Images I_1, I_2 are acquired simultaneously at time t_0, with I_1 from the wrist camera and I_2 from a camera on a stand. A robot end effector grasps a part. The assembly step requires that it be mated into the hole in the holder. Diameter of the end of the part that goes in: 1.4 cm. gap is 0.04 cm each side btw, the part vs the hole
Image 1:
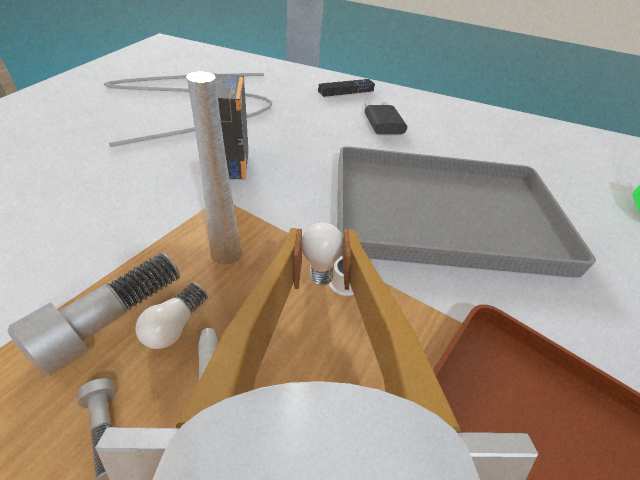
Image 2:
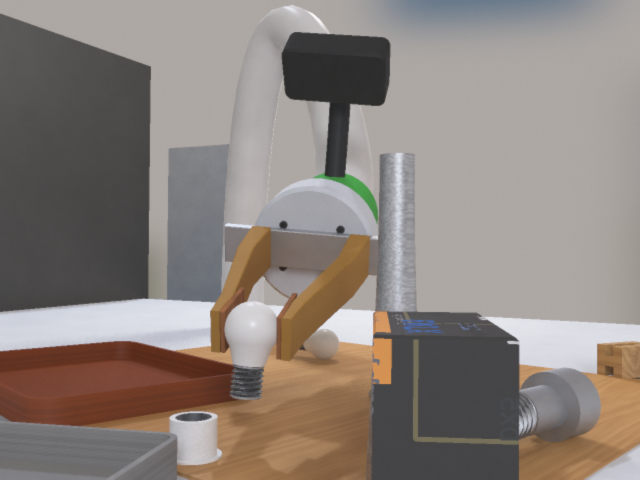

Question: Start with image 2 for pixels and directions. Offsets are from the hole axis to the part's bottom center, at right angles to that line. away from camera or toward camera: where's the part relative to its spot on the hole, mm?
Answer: away from camera, 9 mm

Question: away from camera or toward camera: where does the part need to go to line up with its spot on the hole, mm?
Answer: toward camera, 9 mm

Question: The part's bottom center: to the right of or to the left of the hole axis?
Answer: right

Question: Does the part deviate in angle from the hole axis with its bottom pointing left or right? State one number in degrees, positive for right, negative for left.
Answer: -5

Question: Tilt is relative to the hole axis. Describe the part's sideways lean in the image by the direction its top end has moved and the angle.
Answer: Right, 5°

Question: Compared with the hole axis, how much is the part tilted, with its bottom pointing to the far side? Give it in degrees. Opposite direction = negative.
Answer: -1

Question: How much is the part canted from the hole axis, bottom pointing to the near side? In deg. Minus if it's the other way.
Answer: 1
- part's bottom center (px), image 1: [321, 276]
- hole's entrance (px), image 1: [348, 266]
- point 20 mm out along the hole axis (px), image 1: [353, 245]
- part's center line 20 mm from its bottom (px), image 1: [322, 255]
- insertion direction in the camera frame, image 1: [-0.10, 0.70, 0.71]
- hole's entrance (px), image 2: [193, 417]
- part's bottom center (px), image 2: [245, 397]
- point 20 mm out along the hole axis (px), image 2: [194, 368]
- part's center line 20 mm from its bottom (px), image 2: [250, 350]
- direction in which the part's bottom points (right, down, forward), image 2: [-0.09, 1.00, -0.03]
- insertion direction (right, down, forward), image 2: [-0.01, 1.00, -0.01]
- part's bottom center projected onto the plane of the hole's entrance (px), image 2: [245, 410]
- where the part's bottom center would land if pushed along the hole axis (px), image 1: [321, 282]

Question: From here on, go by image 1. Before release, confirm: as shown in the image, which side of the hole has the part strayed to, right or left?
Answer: Left

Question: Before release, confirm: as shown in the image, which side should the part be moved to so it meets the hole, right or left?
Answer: Right

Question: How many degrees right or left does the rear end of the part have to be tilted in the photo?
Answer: 4° right.

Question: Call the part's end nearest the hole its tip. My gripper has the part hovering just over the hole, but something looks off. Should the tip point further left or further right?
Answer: Further left.
